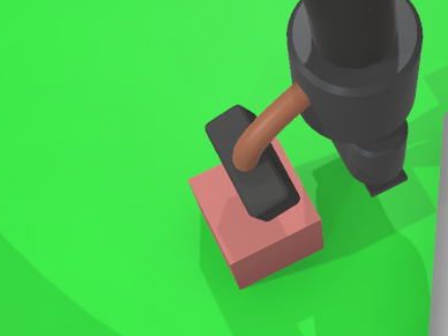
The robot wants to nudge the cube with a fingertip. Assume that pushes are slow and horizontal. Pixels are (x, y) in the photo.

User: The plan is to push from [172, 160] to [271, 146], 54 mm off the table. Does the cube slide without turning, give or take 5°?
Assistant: No

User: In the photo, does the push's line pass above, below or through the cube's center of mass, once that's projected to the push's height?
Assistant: Above it

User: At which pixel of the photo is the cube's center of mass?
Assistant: [258, 215]

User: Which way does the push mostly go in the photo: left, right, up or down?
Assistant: right
